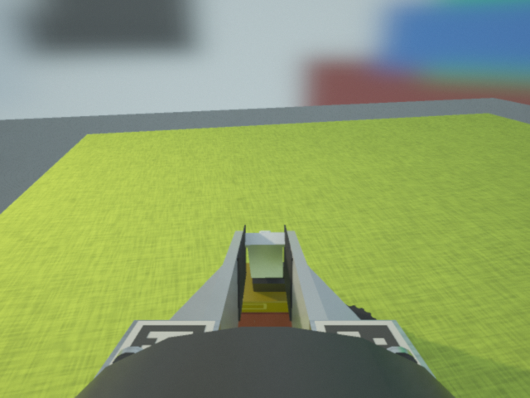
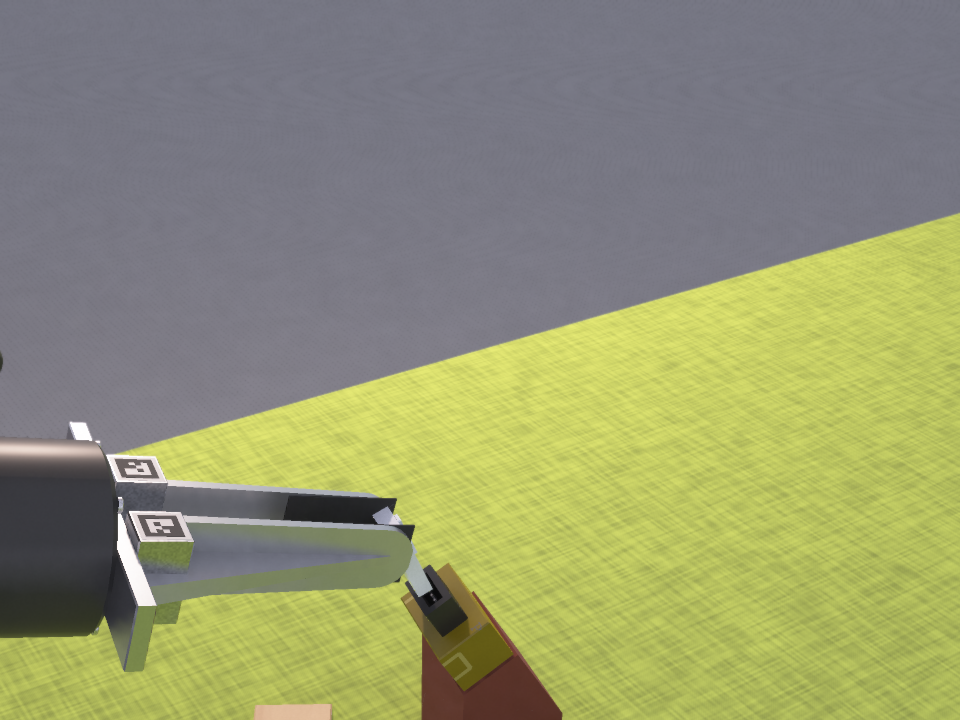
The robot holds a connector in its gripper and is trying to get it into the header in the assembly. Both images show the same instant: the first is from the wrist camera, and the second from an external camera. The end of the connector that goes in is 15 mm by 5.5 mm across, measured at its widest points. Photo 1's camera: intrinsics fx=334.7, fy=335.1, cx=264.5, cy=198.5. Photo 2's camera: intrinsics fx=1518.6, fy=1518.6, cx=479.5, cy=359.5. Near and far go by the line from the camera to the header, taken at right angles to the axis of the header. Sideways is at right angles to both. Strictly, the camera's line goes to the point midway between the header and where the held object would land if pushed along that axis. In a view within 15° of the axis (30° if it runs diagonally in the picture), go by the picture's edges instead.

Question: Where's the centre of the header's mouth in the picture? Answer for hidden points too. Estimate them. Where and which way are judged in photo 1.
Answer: (273, 272)

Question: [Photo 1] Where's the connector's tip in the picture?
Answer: (266, 272)

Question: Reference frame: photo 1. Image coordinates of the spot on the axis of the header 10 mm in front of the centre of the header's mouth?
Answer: (273, 264)

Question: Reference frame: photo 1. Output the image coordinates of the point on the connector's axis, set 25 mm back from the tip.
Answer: (265, 243)

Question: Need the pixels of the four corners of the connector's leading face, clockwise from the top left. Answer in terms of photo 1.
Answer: (251, 267), (282, 267), (282, 277), (251, 278)

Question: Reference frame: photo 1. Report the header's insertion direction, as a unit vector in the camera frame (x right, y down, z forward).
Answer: [0.01, 0.55, 0.84]

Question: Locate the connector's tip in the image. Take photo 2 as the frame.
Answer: (418, 582)

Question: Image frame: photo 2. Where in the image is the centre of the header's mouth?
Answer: (427, 589)

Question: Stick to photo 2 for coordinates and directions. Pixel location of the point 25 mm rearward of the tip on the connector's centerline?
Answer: (391, 530)

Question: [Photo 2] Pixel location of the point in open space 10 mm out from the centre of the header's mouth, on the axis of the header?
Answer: (414, 572)

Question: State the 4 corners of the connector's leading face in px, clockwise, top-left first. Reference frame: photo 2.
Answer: (404, 574), (417, 566), (433, 589), (419, 597)

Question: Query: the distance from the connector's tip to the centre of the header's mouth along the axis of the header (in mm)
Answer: 2.7 mm

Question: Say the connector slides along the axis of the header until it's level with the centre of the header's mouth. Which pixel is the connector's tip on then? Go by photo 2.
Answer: (422, 586)

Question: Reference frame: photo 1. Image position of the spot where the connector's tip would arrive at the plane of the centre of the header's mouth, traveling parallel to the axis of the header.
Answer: (266, 274)

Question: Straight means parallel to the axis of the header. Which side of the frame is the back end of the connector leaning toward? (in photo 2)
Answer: Right

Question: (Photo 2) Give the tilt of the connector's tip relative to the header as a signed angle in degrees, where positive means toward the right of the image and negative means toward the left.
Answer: -9°

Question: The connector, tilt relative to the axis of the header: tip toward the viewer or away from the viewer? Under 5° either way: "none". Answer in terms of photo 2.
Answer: none

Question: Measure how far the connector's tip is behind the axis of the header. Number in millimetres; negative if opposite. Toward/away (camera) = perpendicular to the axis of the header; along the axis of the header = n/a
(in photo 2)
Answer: 3.1

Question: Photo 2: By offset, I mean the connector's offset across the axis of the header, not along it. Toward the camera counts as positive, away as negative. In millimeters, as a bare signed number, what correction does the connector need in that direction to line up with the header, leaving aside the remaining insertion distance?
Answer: 3.1
